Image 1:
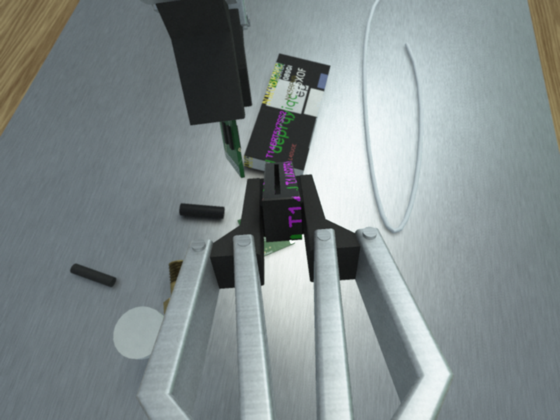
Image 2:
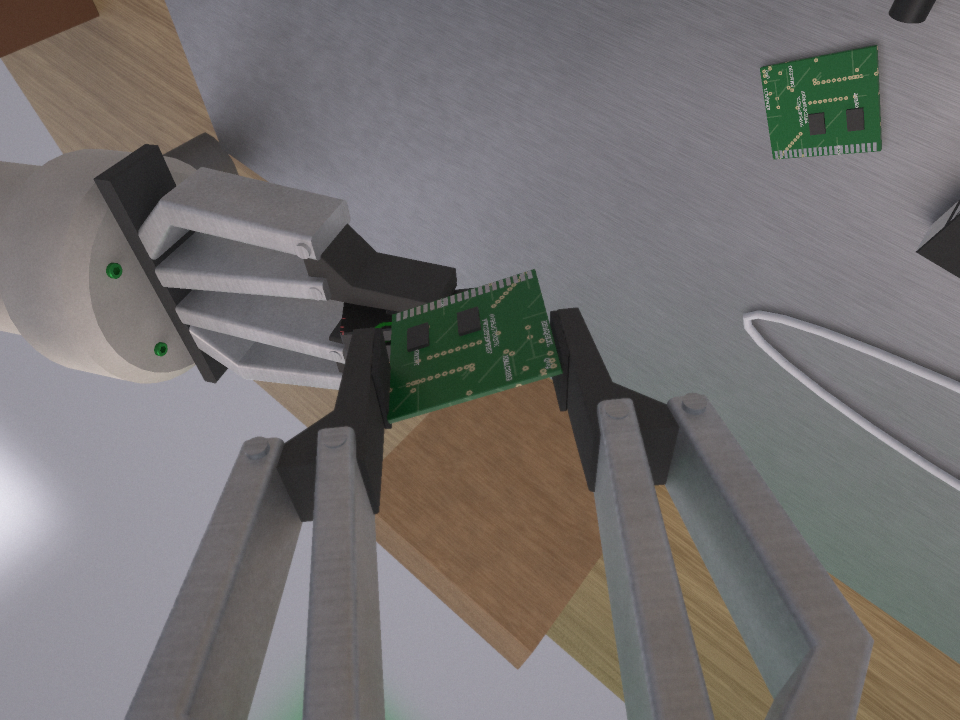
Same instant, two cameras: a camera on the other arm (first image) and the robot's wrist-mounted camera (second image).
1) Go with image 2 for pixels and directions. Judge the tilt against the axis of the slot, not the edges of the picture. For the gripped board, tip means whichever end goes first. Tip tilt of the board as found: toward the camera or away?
As found, the tip is tilted 3° away from the camera.
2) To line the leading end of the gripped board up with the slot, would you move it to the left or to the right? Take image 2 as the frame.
Left
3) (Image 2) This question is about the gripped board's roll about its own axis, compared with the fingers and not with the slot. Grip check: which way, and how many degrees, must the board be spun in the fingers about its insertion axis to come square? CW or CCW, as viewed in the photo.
CW 15°
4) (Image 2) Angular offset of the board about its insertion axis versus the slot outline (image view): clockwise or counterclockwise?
counterclockwise
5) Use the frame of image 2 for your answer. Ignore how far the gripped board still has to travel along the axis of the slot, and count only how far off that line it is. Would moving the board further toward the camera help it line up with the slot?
No
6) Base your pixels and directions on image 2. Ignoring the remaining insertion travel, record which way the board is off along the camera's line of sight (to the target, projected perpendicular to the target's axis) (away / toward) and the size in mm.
Toward, 19 mm
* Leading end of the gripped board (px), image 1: x=234, y=166
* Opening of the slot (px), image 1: x=276, y=177
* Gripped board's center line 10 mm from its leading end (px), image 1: x=230, y=143
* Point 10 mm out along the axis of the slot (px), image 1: x=275, y=152
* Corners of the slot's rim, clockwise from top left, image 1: x=274, y=164, x=278, y=164, x=280, y=194, x=274, y=194
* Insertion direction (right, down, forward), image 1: [0.07, 0.93, 0.37]
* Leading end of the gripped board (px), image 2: x=463, y=293
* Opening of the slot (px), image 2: x=426, y=339
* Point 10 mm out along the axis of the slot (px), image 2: x=427, y=362
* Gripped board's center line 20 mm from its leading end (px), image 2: x=467, y=340
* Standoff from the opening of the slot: 3 mm
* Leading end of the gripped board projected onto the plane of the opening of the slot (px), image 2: x=462, y=288
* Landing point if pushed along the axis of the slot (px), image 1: x=234, y=172
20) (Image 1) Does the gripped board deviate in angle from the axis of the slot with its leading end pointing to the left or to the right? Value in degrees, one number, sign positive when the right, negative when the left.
+3
